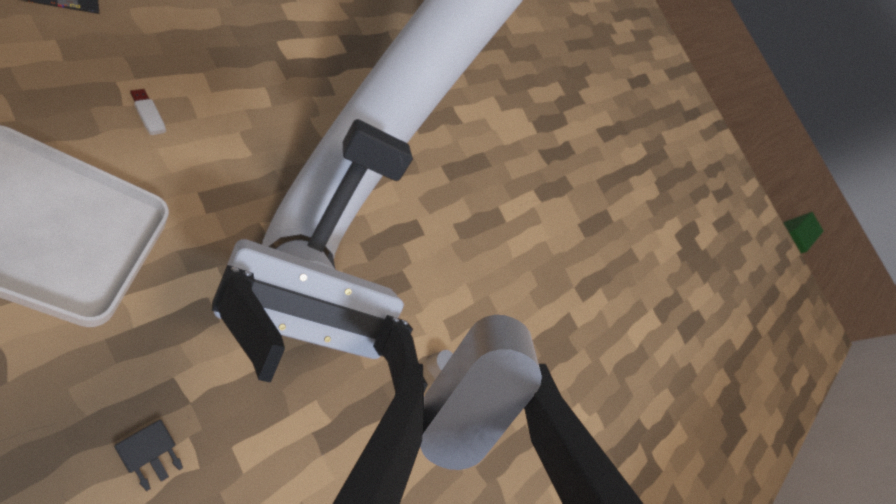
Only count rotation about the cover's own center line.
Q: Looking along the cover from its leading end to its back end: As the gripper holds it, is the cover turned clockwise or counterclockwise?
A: counterclockwise
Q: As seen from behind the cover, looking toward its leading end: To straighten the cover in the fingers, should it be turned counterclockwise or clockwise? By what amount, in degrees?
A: counterclockwise, 29°
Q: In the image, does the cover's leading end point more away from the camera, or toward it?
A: away
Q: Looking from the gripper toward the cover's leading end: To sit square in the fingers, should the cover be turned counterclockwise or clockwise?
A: counterclockwise
